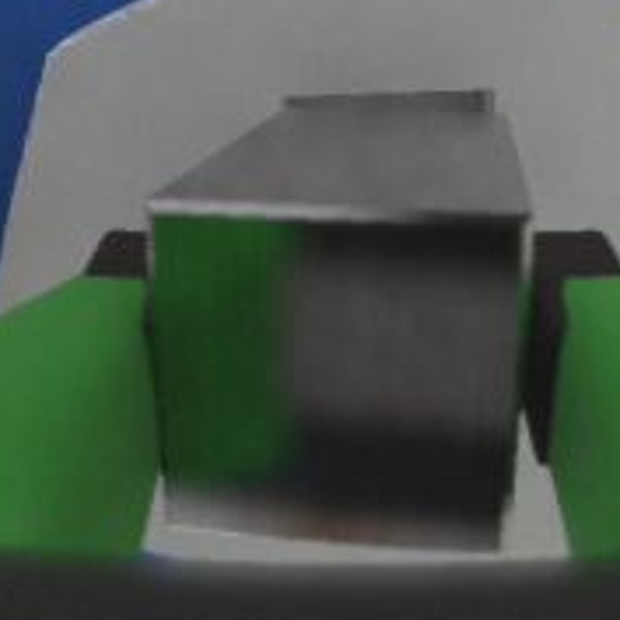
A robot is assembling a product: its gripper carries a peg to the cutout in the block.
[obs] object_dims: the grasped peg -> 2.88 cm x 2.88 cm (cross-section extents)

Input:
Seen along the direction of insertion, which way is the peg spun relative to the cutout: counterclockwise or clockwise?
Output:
It's spun clockwise.

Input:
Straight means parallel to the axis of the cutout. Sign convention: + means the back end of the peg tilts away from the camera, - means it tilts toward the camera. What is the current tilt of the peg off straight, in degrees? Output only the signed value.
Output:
-10

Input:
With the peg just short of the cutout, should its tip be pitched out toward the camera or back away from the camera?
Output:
Out toward the camera

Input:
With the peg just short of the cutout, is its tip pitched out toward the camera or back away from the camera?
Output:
Back away from the camera

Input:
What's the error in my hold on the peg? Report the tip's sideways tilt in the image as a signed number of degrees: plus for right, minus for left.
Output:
6°

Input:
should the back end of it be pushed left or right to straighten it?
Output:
right
